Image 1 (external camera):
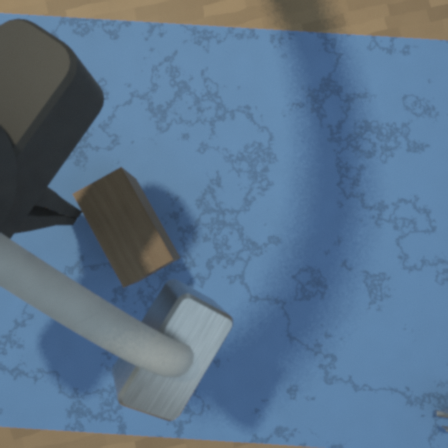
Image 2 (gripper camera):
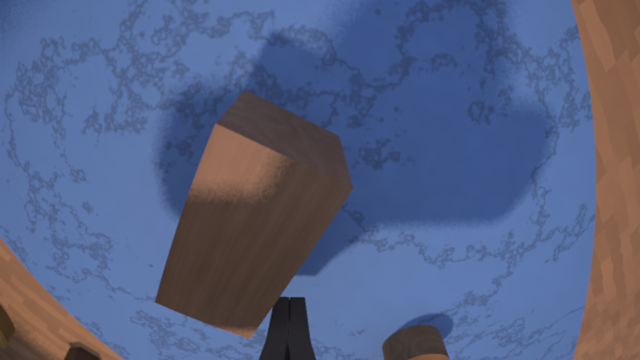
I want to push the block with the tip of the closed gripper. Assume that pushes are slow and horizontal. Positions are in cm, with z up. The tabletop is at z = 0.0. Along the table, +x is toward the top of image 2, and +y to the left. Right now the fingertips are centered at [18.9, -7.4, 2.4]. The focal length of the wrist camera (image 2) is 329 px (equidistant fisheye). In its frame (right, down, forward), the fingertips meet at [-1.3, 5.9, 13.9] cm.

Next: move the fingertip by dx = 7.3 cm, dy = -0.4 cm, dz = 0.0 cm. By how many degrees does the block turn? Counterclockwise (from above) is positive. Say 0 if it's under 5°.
18
